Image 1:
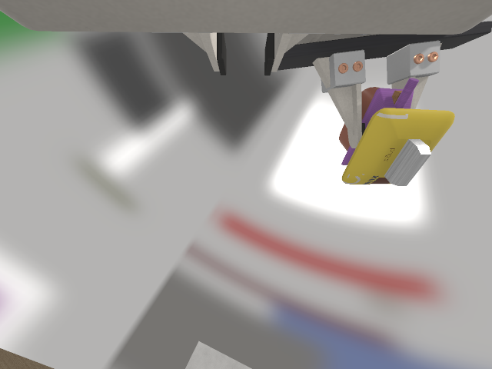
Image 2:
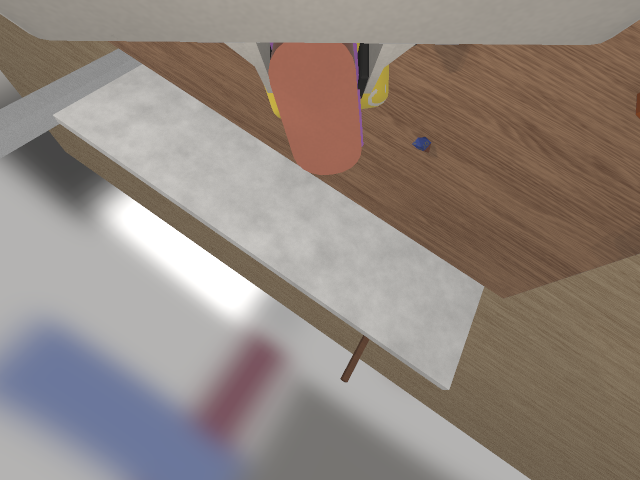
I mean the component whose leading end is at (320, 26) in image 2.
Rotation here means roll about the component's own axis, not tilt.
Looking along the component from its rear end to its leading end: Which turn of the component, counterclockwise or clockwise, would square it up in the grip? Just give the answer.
clockwise
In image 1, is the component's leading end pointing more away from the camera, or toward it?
toward
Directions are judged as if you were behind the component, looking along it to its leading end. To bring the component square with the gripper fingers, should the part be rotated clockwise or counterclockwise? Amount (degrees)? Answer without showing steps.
clockwise, 10°
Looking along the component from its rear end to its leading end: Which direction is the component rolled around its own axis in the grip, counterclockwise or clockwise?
counterclockwise
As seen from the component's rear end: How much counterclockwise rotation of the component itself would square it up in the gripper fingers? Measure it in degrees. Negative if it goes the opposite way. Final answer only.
-10
